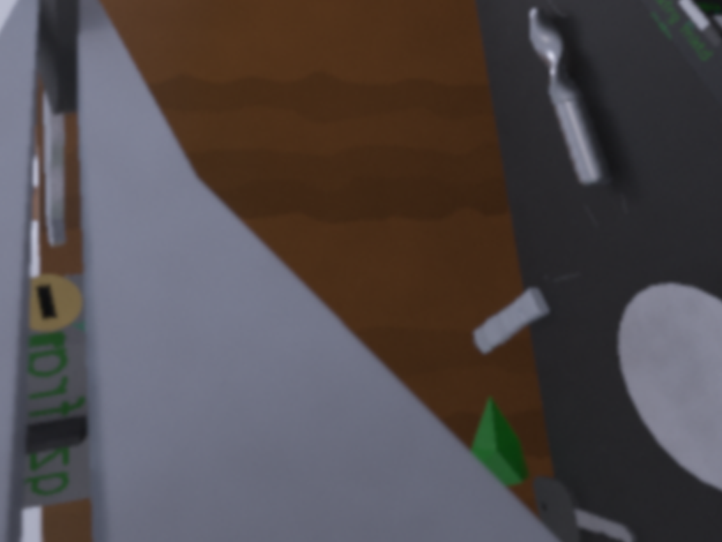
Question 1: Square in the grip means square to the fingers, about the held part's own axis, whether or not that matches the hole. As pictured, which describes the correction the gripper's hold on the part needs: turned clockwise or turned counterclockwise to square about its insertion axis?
It needs to be turned clockwise.

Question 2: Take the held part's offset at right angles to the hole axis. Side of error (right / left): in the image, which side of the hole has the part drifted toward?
Right

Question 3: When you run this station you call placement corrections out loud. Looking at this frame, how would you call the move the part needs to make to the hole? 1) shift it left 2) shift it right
1

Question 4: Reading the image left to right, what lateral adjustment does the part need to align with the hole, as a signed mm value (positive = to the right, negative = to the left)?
-2.1 mm
